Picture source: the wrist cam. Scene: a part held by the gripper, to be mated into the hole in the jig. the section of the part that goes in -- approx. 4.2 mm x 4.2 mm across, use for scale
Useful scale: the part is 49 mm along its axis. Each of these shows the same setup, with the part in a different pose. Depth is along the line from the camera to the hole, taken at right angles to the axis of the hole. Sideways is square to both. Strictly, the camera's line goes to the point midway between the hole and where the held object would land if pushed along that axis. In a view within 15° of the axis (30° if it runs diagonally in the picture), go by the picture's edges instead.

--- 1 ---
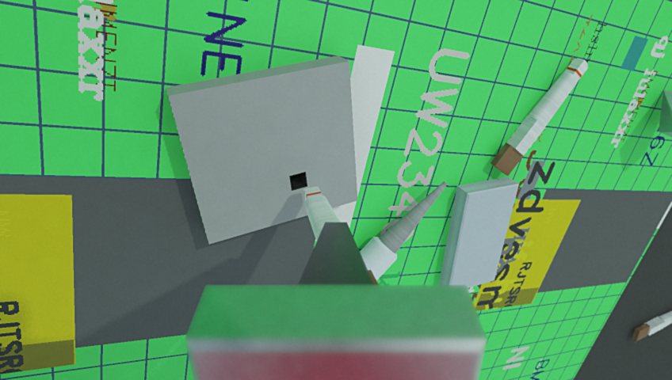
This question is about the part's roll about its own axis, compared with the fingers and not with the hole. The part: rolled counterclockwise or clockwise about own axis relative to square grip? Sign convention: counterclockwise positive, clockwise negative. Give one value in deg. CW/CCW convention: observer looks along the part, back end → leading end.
4
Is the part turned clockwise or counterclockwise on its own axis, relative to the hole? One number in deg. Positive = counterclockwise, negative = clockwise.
-1
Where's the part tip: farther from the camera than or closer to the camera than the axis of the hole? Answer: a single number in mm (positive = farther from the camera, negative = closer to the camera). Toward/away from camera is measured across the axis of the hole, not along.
2.0
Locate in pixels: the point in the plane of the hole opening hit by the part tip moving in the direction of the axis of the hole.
(304, 183)
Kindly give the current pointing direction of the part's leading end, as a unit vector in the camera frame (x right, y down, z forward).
[-0.27, -0.49, 0.83]

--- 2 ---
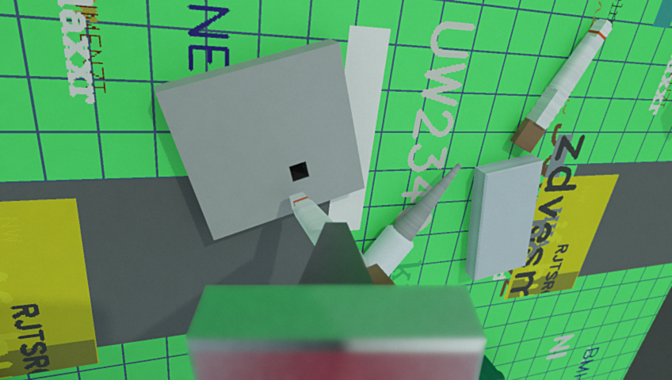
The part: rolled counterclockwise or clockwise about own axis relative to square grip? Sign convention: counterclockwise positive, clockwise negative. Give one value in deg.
8
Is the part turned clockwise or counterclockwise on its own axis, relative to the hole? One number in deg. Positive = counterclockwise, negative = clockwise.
-3
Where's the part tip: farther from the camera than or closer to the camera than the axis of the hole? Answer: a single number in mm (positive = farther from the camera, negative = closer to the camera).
5.1
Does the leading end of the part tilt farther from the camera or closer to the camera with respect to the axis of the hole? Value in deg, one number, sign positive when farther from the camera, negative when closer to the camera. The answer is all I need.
-3
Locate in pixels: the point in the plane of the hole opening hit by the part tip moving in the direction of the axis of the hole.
(292, 193)
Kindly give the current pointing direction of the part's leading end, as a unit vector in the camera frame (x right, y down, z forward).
[-0.43, -0.43, 0.80]
